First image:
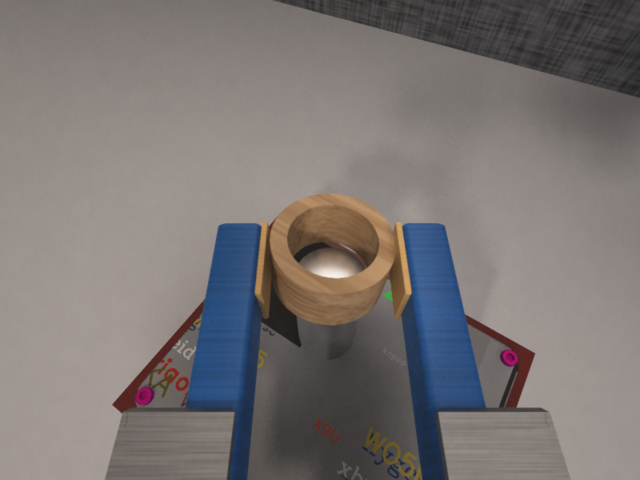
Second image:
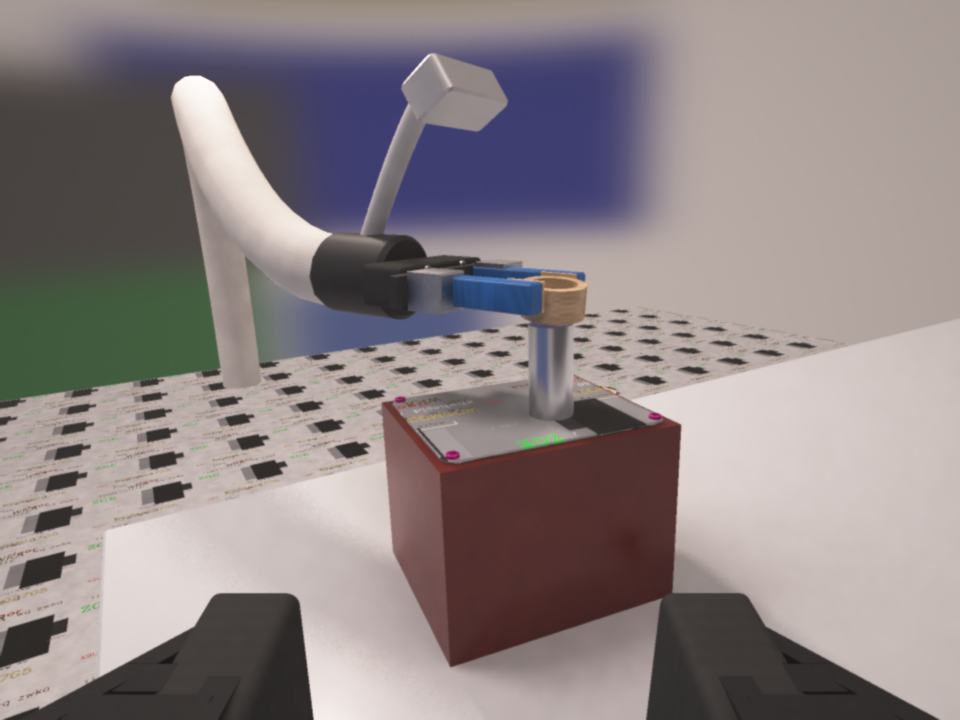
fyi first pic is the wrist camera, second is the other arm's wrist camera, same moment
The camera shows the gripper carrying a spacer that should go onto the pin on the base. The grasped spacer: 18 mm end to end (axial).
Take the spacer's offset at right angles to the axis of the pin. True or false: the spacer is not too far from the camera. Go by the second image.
False
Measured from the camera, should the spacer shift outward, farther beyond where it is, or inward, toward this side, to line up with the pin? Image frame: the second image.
Inward
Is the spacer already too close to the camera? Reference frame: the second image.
No
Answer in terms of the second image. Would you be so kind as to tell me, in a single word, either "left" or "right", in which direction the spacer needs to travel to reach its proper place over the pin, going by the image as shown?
left
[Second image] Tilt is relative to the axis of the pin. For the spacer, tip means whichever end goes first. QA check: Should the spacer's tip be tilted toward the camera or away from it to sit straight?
The tip should be tilted 5.7° toward the camera.
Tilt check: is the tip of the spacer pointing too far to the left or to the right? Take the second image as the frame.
left
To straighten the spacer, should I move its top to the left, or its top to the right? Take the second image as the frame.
Top to the left
